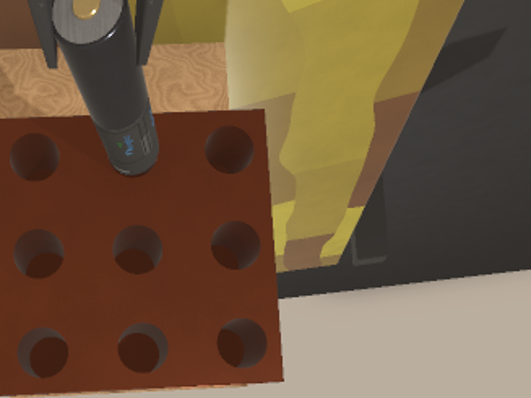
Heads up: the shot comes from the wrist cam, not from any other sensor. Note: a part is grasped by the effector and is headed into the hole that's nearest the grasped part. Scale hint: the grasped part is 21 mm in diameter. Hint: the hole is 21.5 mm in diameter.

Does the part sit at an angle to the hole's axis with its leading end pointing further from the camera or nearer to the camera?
Further

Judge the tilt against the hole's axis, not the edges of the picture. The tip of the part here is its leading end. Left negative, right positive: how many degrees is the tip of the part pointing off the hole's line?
14°

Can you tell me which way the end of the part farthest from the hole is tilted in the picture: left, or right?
Left
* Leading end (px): [134, 150]
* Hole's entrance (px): [132, 153]
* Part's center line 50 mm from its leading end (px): [105, 63]
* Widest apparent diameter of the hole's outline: 50 px
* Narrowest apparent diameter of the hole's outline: 48 px
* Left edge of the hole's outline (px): [107, 150]
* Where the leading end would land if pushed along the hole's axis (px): [133, 158]
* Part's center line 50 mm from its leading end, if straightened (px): [145, 56]
